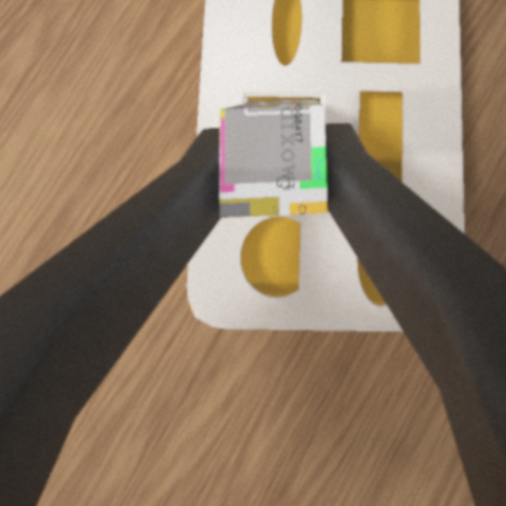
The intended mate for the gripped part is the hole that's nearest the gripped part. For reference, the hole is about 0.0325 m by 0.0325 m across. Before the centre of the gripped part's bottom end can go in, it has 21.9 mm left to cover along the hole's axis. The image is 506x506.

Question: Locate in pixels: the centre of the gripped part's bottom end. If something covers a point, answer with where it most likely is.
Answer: (283,133)

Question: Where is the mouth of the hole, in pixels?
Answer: (282,134)

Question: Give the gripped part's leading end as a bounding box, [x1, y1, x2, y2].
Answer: [250, 99, 316, 168]

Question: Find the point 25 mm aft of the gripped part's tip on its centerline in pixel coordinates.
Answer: (281,139)

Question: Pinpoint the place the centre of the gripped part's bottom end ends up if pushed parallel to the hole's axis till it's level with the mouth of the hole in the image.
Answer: (287,130)

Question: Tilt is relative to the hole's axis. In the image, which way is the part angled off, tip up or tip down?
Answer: Tip up

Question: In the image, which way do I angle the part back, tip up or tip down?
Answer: Tip down

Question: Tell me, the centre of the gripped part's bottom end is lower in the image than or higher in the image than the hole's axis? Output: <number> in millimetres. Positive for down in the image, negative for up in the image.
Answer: -2

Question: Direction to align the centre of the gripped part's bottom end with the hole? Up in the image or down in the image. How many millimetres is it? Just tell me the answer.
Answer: 2 mm down

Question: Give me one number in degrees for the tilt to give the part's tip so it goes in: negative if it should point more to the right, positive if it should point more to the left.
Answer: -3°

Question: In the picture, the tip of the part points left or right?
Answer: left

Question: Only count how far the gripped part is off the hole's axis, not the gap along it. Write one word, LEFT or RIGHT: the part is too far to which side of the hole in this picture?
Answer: RIGHT

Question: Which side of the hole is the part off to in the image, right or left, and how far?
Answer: Right, 2 mm

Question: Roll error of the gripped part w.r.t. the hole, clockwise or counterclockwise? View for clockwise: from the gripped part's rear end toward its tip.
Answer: Counterclockwise

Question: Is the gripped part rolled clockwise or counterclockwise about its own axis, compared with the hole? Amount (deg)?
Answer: 3 degrees counterclockwise
